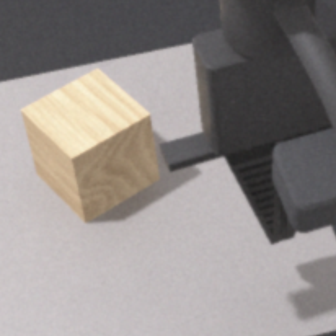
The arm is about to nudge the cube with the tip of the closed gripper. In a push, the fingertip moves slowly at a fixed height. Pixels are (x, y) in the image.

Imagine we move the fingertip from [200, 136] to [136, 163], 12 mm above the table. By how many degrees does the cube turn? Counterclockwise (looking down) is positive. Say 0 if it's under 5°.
-25
